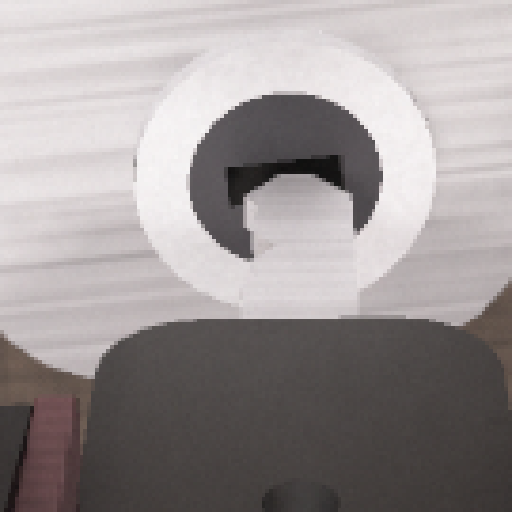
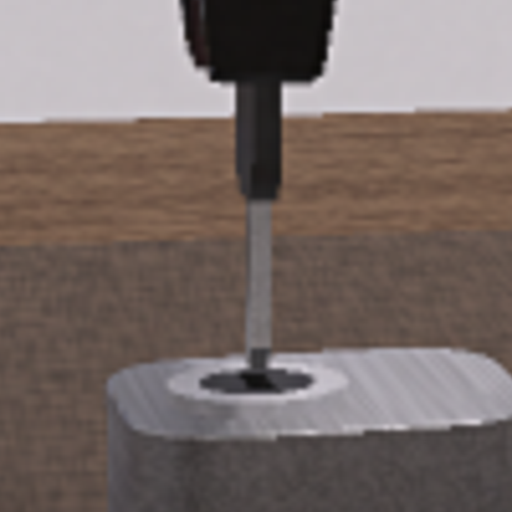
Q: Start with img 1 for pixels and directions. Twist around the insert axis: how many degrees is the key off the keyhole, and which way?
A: 4°, clockwise

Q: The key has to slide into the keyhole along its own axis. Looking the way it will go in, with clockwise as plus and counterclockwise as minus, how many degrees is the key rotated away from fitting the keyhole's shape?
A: +4°

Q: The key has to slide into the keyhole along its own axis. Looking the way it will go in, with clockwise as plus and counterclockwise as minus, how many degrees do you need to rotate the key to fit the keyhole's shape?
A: -4°

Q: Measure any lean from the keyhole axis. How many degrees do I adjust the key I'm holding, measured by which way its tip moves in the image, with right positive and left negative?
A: -4°

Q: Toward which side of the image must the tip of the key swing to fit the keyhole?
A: Left

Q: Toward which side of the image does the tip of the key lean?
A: Right
